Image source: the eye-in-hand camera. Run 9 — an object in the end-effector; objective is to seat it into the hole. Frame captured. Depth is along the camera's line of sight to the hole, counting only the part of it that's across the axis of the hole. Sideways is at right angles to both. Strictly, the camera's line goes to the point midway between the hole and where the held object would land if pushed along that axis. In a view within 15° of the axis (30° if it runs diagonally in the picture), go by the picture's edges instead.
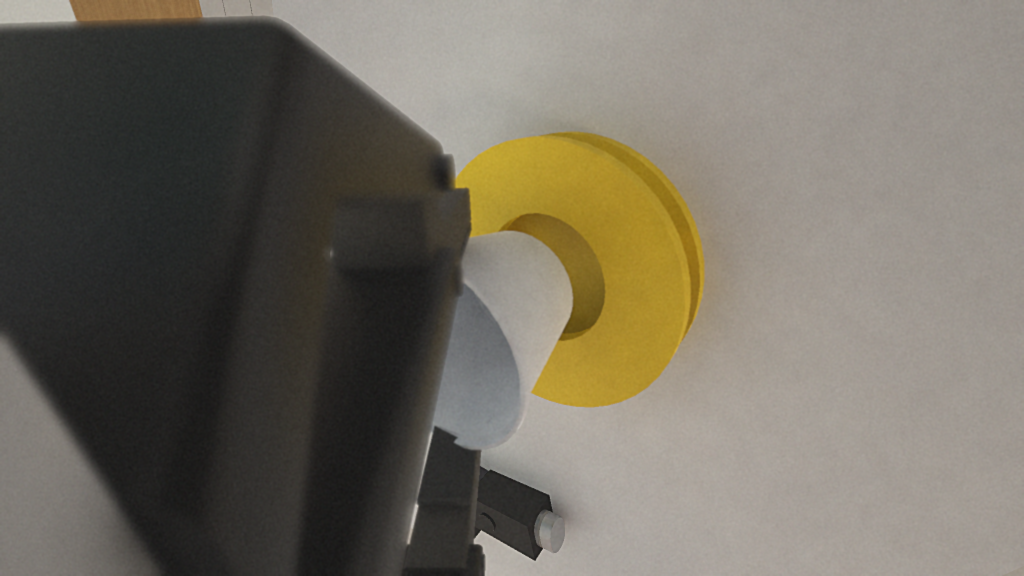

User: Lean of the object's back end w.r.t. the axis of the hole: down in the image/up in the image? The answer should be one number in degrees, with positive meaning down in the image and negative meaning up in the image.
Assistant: +3
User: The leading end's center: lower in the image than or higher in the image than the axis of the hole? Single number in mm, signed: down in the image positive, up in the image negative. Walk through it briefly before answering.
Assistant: Leading end at (518, 288), hole at (541, 280)
Gap along the axis ≈ 12.8 mm
Pushed straight in, it lands at (539, 275)
Its miss has a component of 5.6 px up in the image
Scale that way ≈ 2.83 px/mm
Offset = 5.6 / 2.83 = 2.0 mm
Answer: -2.0
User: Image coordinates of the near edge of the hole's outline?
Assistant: (591, 248)
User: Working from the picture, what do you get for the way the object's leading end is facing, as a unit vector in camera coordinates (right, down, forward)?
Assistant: [0.54, -0.38, 0.75]
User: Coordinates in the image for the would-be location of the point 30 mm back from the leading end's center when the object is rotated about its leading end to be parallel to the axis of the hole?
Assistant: (455, 327)
